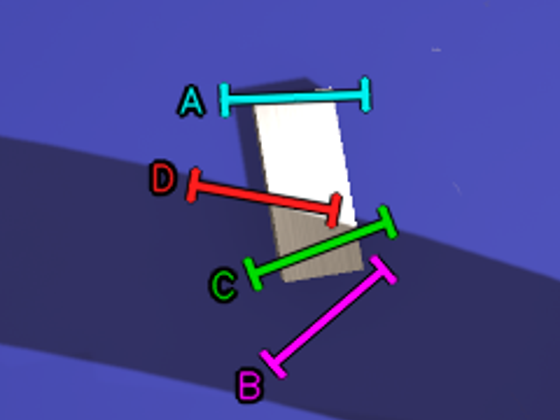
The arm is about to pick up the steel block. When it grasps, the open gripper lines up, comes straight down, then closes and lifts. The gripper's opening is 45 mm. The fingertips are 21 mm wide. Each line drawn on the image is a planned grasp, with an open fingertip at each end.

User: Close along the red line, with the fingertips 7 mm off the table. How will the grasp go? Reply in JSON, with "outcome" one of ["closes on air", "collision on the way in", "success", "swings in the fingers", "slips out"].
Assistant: {"outcome": "collision on the way in"}
